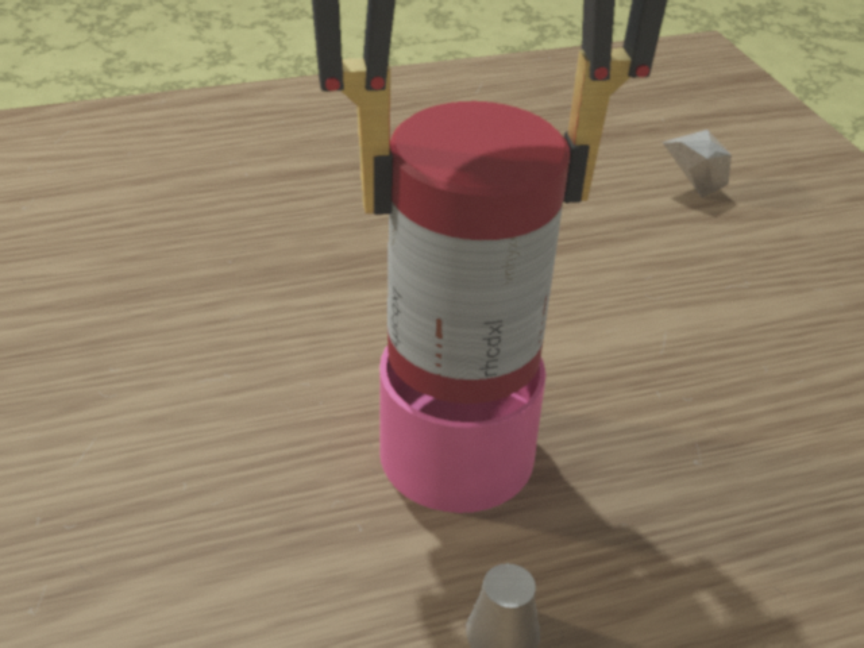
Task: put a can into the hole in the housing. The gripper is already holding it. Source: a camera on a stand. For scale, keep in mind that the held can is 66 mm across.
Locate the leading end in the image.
(463, 353)
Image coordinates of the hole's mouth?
(463, 367)
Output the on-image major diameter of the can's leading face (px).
143 px
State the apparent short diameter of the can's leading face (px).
95 px
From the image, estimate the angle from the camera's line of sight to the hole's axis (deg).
48 degrees
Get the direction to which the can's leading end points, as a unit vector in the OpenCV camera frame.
[-0.03, 0.76, 0.65]
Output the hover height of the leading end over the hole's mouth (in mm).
7.8 mm
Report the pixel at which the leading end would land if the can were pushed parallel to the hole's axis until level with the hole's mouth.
(462, 366)
